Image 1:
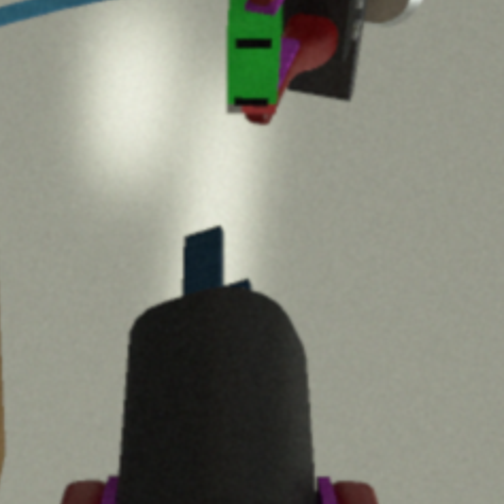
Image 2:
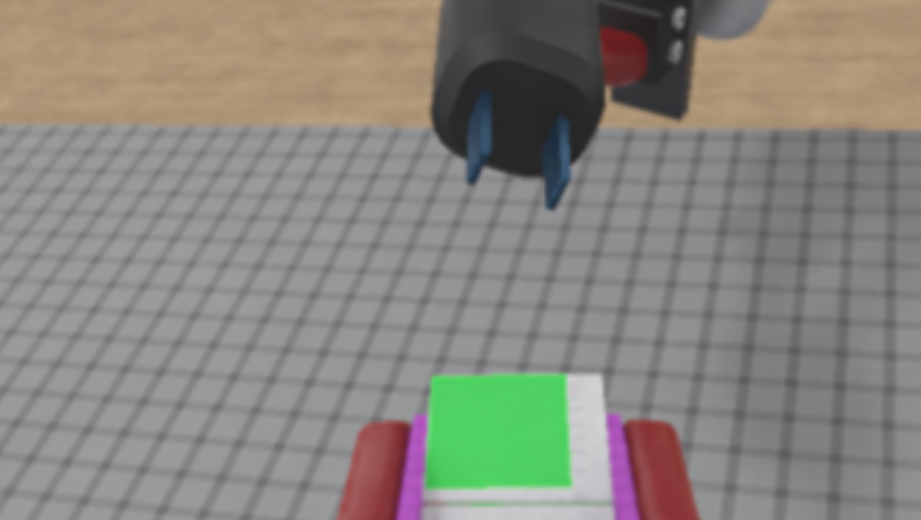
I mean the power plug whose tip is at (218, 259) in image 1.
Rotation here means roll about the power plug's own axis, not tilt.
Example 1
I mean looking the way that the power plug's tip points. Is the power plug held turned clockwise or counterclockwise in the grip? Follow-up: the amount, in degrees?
22° counterclockwise
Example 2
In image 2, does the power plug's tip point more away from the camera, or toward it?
Toward
